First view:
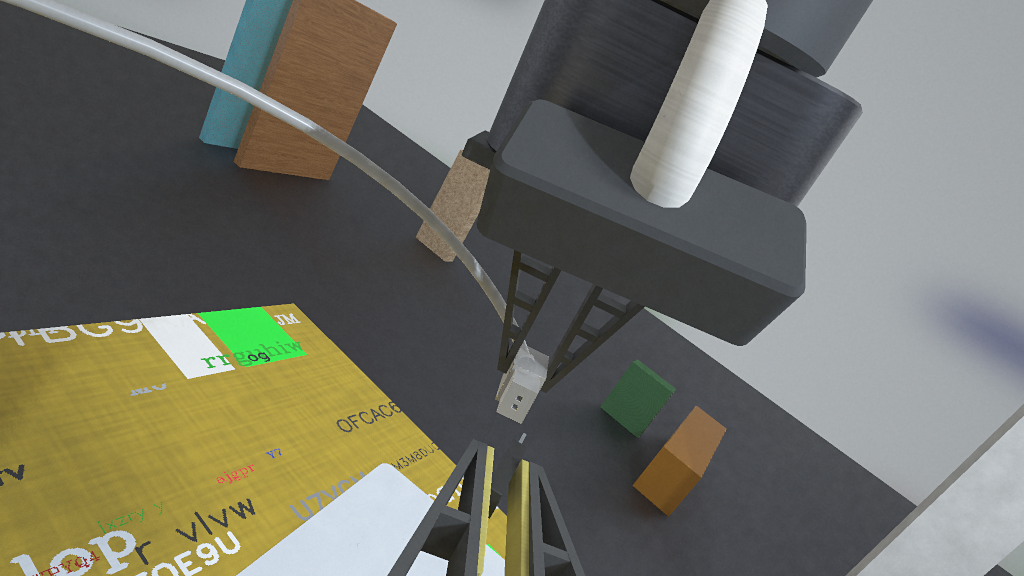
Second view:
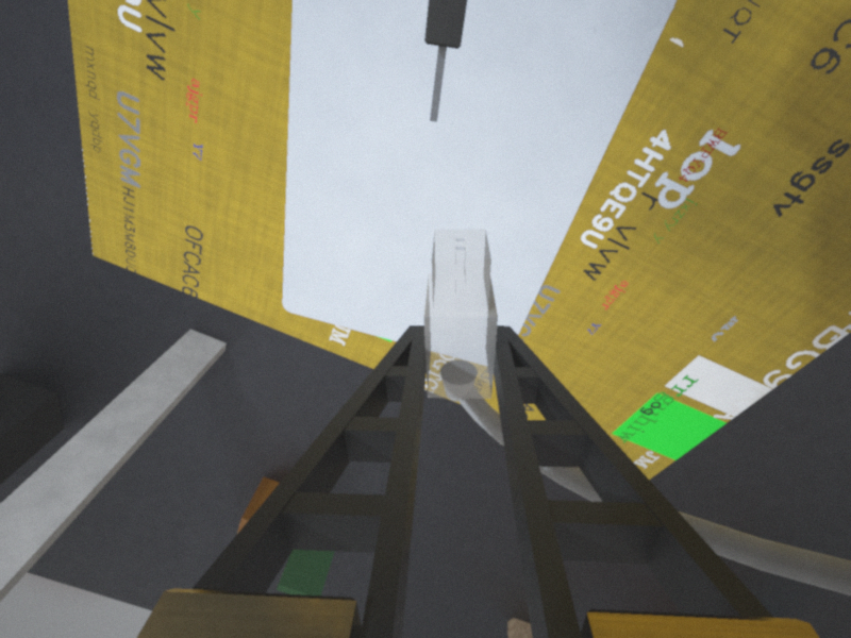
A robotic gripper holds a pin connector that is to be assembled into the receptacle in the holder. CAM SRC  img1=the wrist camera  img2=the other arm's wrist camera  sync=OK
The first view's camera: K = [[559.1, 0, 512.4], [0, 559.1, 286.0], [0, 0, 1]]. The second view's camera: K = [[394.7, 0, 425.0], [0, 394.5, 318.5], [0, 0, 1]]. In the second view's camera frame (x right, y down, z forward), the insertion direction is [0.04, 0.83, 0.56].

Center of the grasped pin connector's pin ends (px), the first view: (521, 439)
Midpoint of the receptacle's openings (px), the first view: (516, 402)
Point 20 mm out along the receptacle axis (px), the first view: (509, 435)
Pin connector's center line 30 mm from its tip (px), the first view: (492, 493)
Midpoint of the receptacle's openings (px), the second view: (460, 243)
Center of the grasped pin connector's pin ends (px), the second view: (433, 119)
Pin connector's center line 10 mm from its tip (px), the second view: (444, 33)
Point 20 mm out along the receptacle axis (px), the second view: (462, 111)
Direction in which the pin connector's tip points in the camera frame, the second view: [-0.12, 0.81, 0.58]
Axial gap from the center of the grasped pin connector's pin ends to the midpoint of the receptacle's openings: 19.1 mm
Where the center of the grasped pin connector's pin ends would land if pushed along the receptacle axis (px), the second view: (436, 243)
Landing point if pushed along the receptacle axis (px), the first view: (527, 408)
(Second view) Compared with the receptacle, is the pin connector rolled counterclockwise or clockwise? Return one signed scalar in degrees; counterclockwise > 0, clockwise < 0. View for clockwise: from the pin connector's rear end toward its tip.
0
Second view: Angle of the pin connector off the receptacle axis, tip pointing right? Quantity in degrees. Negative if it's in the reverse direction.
-9
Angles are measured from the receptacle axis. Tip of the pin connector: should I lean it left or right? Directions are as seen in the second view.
Right.
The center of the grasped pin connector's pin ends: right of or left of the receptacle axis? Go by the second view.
Left
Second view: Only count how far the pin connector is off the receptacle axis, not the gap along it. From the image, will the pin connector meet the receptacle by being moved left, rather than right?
No
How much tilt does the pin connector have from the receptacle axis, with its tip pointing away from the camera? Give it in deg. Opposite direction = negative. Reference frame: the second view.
1
